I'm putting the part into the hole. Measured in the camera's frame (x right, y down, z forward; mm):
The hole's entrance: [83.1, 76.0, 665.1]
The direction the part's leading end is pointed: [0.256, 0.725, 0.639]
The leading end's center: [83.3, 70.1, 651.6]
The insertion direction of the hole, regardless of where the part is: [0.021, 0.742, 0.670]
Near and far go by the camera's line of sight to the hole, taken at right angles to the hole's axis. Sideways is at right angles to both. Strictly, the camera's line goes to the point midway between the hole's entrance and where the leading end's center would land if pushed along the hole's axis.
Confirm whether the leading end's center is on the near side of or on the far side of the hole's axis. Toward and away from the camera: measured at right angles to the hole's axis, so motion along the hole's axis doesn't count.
Near side
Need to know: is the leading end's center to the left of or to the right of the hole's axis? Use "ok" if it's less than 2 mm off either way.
ok
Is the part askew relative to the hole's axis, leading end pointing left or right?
Right
